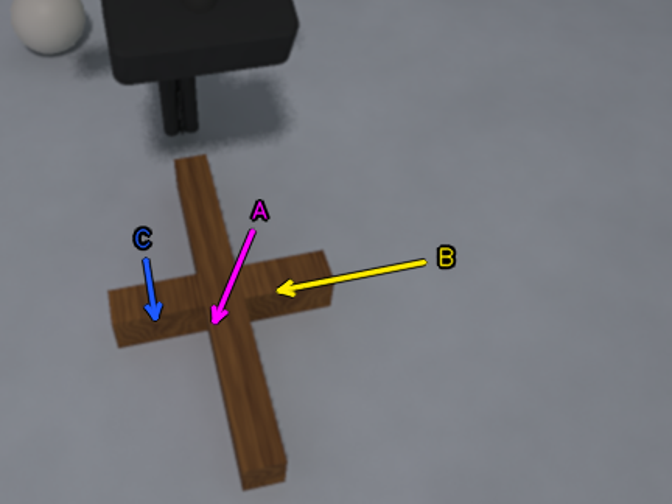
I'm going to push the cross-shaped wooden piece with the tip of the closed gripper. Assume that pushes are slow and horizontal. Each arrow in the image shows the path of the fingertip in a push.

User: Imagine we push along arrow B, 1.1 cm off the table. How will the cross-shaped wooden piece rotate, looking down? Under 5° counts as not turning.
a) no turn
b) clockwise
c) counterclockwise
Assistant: a

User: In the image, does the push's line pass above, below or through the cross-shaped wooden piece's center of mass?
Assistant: Through it

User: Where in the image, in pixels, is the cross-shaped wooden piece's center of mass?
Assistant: [221, 298]

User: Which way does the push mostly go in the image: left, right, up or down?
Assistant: left

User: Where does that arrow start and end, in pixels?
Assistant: From [424, 262] to [279, 290]
